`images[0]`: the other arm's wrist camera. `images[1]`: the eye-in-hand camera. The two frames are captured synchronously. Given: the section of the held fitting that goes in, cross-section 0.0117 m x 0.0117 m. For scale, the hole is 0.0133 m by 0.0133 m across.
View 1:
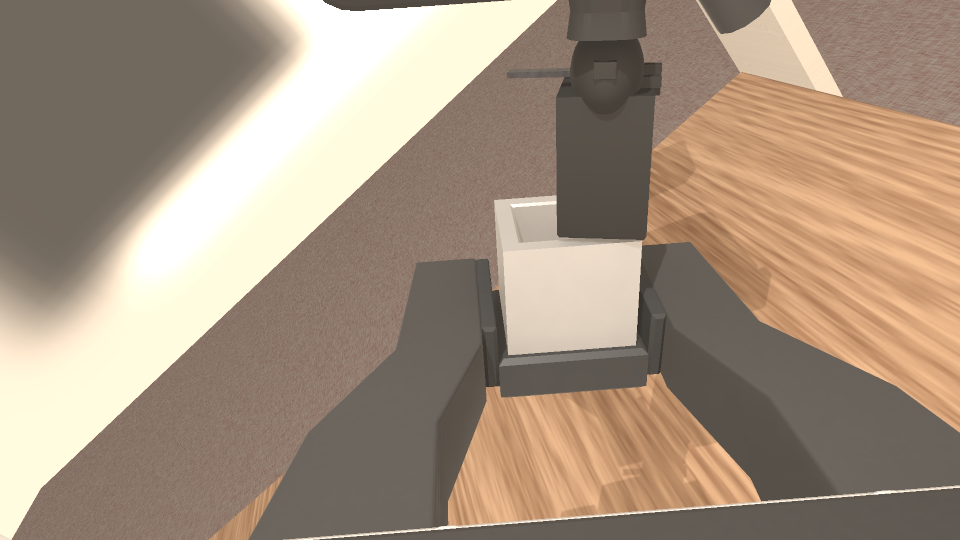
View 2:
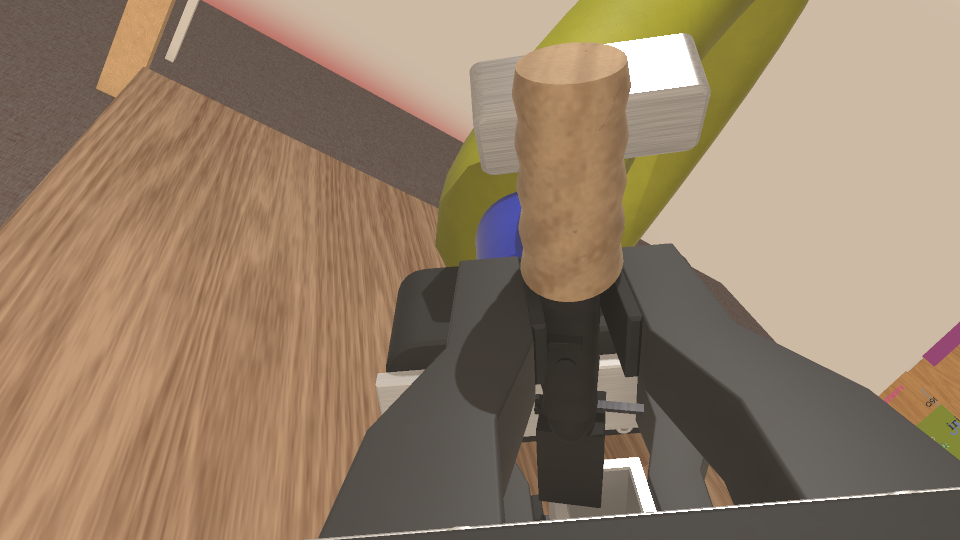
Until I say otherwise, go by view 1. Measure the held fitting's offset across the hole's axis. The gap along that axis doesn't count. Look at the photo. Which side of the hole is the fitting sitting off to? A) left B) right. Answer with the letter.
B
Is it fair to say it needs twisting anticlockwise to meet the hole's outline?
Yes
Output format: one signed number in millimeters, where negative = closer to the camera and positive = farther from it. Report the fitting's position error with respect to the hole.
-3
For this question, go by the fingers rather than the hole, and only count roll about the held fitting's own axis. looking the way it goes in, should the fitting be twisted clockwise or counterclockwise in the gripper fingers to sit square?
counterclockwise
